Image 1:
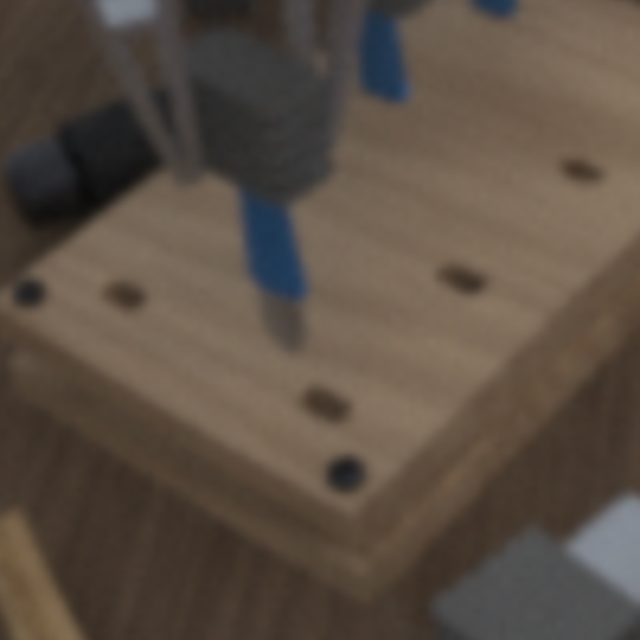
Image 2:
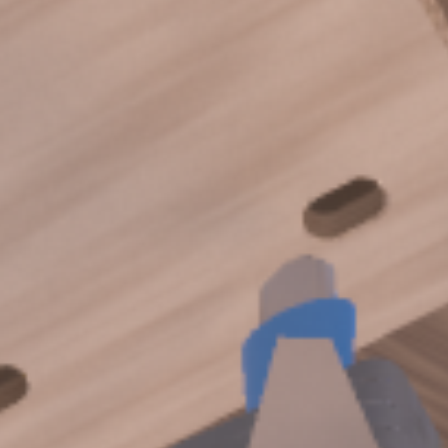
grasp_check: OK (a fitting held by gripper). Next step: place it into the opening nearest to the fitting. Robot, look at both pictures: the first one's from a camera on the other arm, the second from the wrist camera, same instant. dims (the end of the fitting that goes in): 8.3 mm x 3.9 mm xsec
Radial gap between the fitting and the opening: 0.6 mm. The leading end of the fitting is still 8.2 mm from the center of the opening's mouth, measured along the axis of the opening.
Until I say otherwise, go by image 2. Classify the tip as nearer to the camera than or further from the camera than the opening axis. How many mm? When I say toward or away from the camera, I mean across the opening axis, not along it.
Further, 2 mm
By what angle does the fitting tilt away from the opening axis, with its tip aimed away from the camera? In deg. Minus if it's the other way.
0
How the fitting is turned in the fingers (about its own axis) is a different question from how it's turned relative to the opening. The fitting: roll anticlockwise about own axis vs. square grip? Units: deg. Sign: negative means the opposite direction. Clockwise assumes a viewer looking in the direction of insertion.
30
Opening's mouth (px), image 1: (323, 402)
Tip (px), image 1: (290, 349)
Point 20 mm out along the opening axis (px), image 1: (307, 307)
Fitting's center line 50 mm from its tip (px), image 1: (244, 80)
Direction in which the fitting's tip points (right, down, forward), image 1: [-0.04, 0.77, 0.63]
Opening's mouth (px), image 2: (343, 210)
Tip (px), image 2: (297, 266)
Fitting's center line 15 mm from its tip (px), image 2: (298, 335)
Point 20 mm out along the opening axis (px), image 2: (350, 295)
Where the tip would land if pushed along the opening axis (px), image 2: (296, 233)
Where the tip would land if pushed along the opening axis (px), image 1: (297, 387)
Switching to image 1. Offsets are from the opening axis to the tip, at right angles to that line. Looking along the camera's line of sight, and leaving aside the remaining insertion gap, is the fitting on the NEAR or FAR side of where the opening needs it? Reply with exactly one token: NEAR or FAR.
FAR
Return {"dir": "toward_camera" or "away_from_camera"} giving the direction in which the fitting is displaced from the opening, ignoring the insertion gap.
{"dir": "away_from_camera"}
